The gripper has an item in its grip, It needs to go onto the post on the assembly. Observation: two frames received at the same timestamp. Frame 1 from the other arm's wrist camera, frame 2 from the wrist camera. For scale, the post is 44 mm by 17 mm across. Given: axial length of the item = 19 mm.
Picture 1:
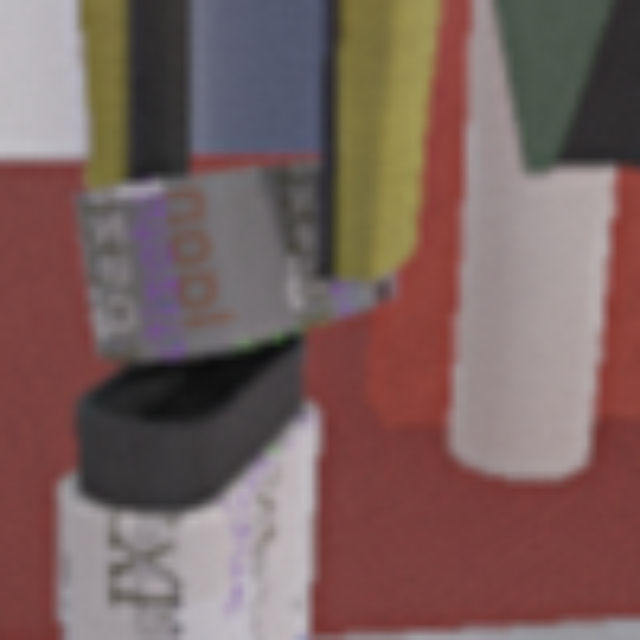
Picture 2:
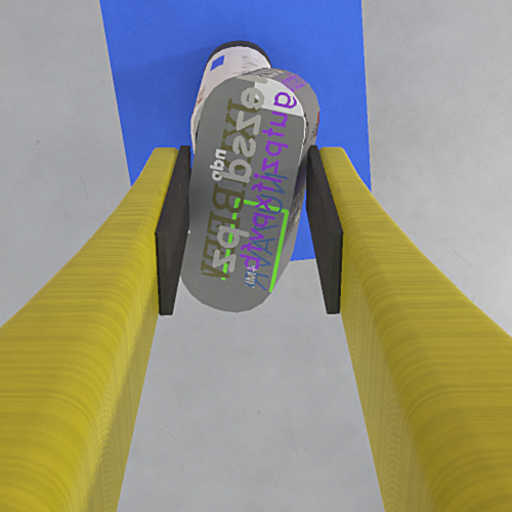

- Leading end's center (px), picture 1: (256, 326)
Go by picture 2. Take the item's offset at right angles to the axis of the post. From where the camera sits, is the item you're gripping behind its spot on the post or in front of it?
In front
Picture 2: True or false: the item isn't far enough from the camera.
True
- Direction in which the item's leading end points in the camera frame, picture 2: [0.22, -0.22, 0.95]
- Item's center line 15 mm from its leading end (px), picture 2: (244, 193)
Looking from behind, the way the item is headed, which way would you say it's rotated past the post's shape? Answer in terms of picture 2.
Clockwise.
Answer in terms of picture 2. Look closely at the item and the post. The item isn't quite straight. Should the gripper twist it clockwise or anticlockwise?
anticlockwise
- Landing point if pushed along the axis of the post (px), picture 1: (255, 355)
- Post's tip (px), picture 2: (241, 202)
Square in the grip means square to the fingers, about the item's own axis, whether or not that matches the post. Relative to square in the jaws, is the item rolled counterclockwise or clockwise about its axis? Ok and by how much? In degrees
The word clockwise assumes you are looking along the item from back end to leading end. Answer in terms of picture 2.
Clockwise, 10°
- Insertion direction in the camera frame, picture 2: [-0.02, -0.34, 0.94]
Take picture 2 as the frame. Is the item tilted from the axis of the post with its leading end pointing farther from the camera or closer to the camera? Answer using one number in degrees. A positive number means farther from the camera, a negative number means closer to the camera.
7
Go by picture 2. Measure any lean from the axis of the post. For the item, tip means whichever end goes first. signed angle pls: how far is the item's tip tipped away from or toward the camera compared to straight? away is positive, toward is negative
+7°
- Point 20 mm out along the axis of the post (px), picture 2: (240, 238)
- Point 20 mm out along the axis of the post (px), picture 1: (200, 202)
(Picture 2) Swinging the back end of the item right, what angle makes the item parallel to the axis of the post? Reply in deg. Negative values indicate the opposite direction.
14
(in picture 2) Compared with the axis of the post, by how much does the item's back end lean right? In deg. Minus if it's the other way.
-14
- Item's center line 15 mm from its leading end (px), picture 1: (238, 203)
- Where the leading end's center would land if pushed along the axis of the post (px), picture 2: (260, 171)
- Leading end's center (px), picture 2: (261, 177)
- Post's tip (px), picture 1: (197, 366)
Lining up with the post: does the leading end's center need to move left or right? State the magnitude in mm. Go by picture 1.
Left, 7.0 mm
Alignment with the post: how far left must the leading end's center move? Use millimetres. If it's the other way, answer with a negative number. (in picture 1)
7.0
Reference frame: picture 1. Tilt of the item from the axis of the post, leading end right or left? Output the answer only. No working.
Right
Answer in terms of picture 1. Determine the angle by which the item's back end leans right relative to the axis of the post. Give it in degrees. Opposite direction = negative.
-9
